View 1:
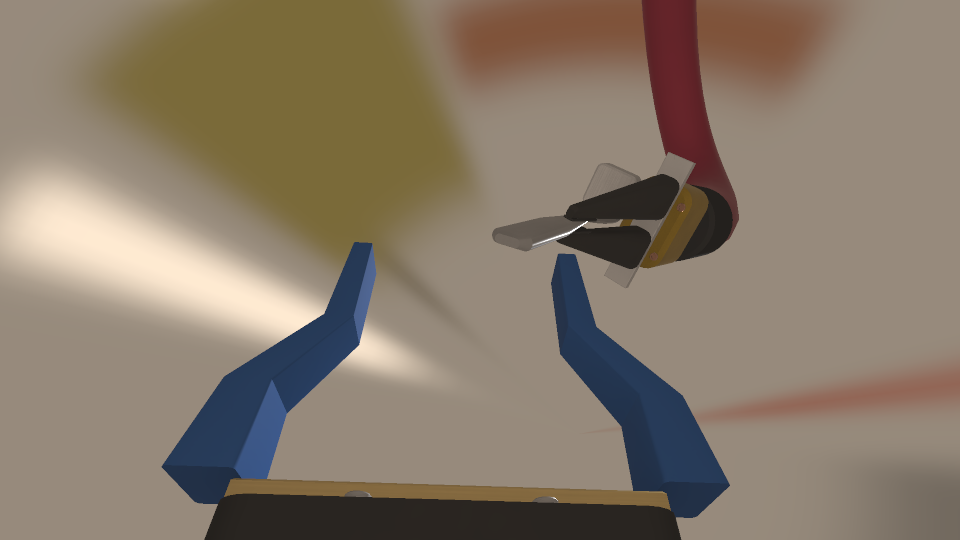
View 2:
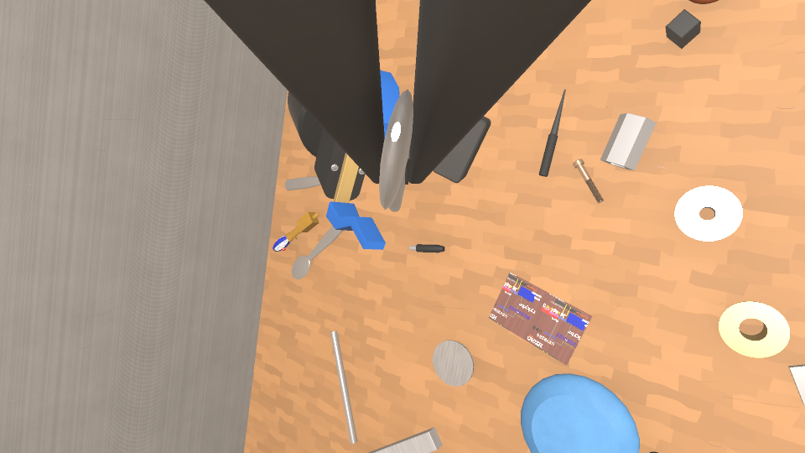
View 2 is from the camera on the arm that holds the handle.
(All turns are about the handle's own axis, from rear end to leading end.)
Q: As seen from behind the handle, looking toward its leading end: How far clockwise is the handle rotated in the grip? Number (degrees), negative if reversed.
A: 12

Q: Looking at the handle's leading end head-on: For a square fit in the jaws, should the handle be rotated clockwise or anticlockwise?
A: Clockwise

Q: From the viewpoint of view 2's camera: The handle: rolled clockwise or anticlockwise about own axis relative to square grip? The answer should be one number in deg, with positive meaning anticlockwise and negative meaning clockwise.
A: -12

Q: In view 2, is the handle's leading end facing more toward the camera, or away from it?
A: Away
